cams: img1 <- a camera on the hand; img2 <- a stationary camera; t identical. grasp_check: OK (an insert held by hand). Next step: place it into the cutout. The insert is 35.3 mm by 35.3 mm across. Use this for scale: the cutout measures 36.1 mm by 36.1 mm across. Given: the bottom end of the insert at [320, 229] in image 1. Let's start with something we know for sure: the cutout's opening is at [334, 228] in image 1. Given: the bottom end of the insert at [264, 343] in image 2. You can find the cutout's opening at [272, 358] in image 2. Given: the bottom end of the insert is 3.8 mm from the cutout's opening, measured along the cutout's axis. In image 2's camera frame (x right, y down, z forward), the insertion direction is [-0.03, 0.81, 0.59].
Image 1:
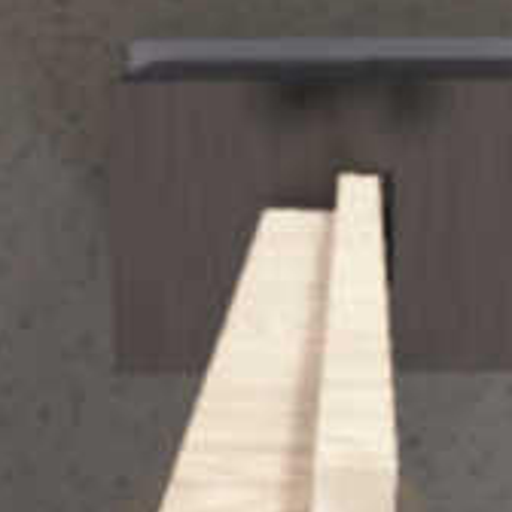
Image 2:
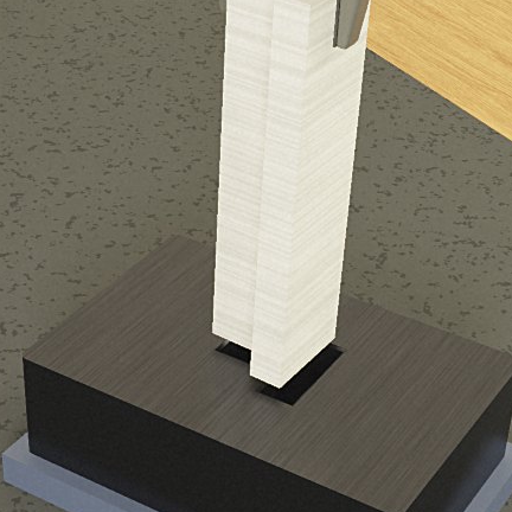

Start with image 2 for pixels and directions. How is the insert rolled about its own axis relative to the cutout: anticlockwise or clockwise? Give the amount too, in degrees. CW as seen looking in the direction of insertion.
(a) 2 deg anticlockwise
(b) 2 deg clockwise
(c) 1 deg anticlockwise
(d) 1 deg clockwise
b

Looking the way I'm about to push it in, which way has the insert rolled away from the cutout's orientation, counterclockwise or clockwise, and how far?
Clockwise, 2°.

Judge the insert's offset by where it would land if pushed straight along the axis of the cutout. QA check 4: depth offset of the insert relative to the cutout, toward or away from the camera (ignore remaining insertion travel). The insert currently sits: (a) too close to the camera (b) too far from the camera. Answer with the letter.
b

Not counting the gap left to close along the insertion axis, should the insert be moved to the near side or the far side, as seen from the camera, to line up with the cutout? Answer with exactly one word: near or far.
near
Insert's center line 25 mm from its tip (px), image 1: [315, 263]
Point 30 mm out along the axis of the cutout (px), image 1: [328, 268]
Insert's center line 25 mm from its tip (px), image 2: [268, 283]
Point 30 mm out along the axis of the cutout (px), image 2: [276, 285]
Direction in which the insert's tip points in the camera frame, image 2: [-0.04, 0.80, 0.60]
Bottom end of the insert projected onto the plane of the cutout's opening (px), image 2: [263, 352]
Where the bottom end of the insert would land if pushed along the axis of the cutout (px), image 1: [321, 225]
